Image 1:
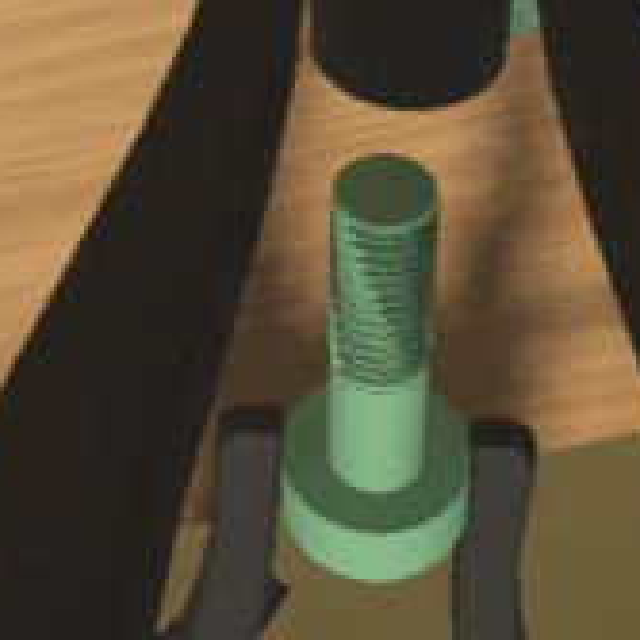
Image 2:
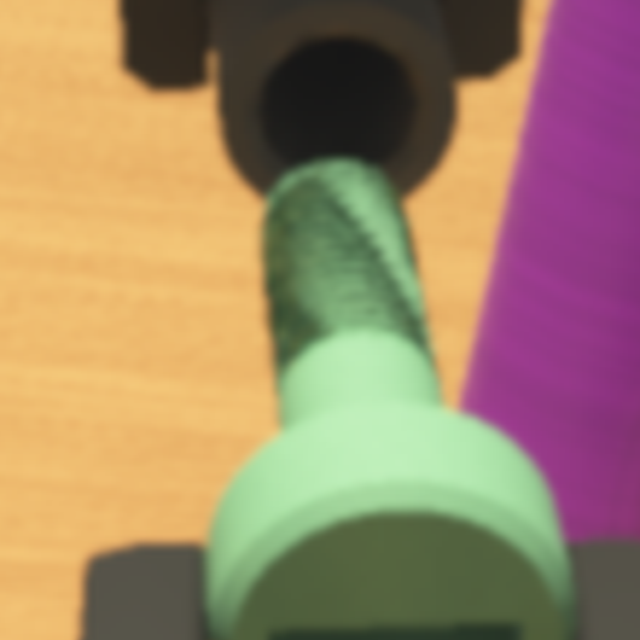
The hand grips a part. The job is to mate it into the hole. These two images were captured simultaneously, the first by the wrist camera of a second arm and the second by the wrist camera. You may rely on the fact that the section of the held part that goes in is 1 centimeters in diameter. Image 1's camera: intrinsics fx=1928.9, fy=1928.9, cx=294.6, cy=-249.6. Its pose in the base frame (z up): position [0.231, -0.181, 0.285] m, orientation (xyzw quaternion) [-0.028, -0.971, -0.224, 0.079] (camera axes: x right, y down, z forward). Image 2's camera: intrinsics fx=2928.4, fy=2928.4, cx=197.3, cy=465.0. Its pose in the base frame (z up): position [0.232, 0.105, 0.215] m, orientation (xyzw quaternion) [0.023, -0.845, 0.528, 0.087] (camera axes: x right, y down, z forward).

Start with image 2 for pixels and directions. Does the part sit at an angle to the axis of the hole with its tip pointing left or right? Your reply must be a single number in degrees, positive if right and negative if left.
0

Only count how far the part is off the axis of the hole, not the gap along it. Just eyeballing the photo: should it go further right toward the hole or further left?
It should go further right.

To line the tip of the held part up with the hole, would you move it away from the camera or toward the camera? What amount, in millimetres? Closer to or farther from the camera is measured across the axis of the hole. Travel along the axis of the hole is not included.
0.6 mm away

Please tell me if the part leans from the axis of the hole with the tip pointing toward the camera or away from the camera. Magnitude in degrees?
0°
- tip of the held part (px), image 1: (385, 189)
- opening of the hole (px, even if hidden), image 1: (408, 42)
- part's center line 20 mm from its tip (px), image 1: (380, 339)
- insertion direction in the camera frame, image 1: [0.00, -0.84, -0.54]
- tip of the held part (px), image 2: (333, 228)
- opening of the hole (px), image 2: (338, 114)
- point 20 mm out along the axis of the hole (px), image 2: (361, 254)
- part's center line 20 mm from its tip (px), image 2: (357, 392)
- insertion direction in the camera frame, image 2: [-0.03, -0.54, 0.84]
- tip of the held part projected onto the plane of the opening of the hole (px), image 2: (316, 110)
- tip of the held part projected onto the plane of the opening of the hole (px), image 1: (390, 44)

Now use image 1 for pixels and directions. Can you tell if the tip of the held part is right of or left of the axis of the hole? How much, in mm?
1.5 mm left

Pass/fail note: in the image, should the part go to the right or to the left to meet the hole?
To the right
